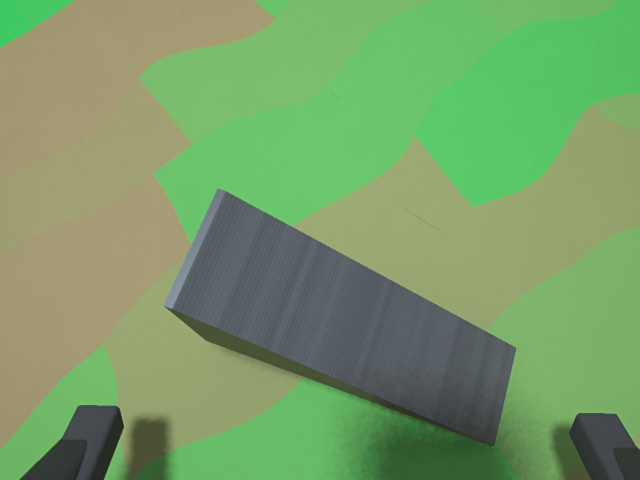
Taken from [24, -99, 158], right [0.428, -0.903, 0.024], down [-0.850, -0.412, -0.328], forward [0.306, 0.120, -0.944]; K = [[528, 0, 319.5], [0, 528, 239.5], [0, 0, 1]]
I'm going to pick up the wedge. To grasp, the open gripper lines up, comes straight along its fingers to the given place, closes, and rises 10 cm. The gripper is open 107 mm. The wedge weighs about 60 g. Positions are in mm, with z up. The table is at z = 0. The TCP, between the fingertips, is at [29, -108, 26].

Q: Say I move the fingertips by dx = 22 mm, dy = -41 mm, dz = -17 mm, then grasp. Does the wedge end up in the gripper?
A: No.
